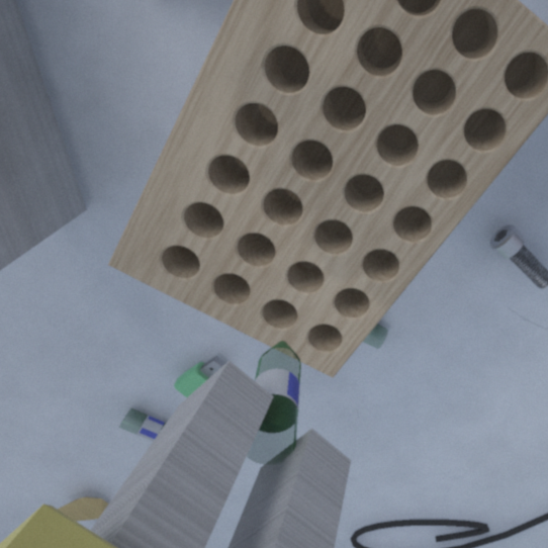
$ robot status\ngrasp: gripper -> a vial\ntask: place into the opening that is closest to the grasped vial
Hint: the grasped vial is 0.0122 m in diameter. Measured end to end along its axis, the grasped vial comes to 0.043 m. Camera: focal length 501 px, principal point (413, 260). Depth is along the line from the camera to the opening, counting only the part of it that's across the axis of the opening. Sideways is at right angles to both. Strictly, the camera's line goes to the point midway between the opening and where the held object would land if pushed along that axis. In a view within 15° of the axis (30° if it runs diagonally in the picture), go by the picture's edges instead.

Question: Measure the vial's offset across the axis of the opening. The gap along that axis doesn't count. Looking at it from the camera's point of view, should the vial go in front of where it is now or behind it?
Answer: behind
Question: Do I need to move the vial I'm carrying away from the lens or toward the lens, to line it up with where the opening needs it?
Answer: I need to move it away from the lens.
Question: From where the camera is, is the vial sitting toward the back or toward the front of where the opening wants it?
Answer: front
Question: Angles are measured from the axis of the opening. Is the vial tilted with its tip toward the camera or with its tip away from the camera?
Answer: It's tilted 8° with its tip away from the camera.
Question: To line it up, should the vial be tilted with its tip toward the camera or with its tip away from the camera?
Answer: Tilt it 8° with its tip toward the camera.
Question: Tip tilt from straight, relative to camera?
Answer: 8° away from the camera.
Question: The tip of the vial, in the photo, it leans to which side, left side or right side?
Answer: left
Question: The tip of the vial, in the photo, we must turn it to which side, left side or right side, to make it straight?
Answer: right
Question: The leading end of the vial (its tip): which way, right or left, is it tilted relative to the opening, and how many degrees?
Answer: Left, 6°
